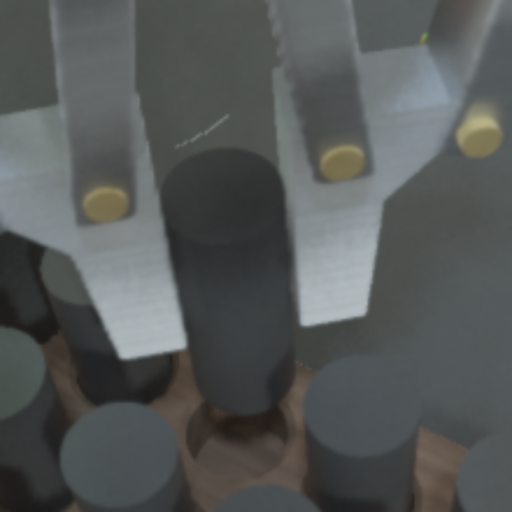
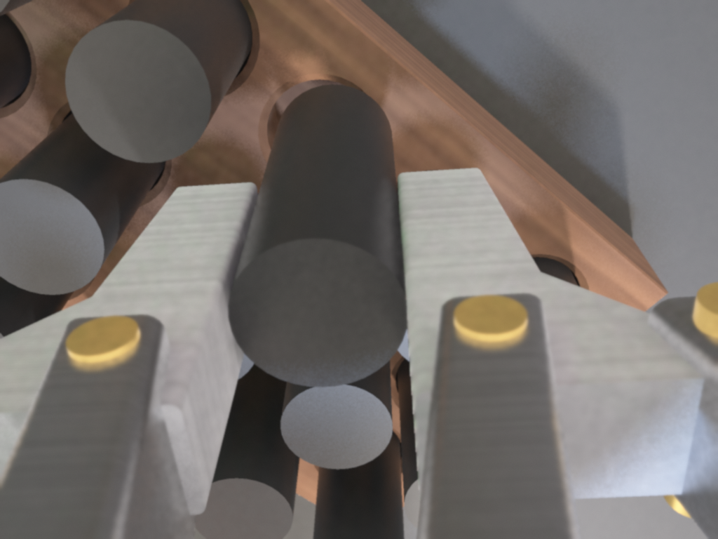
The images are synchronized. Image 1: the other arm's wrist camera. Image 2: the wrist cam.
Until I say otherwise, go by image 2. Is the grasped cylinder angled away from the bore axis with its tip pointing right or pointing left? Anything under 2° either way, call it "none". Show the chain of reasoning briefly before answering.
Tip at (334, 141)
30 mm back along its center line: (323, 262)
If it were straight, that would be at (320, 256)
The difference has a component of 3.3 px right
At about 10.91 px/mm, that's 3.3 / 10.91 = 0.3 mm
Its rear end leans asin(0.3 / 30) = 1° that way, so its tip points left
Final answer: none
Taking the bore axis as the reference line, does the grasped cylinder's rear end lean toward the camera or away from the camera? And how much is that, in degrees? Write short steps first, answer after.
Tip at (334, 141)
30 mm back along its center line: (323, 262)
If it were straight, that would be at (320, 256)
The difference has a component of 5.3 px away from the camera
At about 9.5 px/mm, that's 5.3 / 9.5 = 0.6 mm
Its rear end leans asin(0.6 / 30) = 1° that way, so its tip points toward the camera
Final answer: away, 1°
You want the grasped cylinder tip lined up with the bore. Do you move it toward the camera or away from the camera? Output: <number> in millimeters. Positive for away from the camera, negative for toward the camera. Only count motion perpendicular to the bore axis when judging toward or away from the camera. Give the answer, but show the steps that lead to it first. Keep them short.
Image 2: tip at (334, 141), bore at (320, 136)
Image 1: tip at (244, 370), bore at (236, 429)
Let g be the gap along the axis, d the offset away from image 2's camera, and s the offset to the right in image 2
s ≈ 1.9 mm
In image 2 it looks 0.4 mm out along the axis: 0.34 g + 0.94 d - 0.02 s = 0.4
In image 1 it looks 8.2 mm out along the axis: 0.5 g - 0.85 d - 0.18 s = 8.2
Solving: g = 11.1 mm, d = -3.5 mm
Final answer: 3.5
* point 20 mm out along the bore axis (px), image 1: (223, 356)
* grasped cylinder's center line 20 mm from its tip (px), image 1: (234, 289)
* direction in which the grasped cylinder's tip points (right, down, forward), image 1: [0.01, 0.60, 0.80]
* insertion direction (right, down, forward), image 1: [0.02, 0.62, 0.79]
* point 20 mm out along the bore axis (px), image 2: (311, 194)
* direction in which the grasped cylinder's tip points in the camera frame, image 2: [0.01, -0.52, 0.86]
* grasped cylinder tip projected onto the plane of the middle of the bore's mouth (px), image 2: (337, 113)
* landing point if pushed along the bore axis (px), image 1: (250, 409)
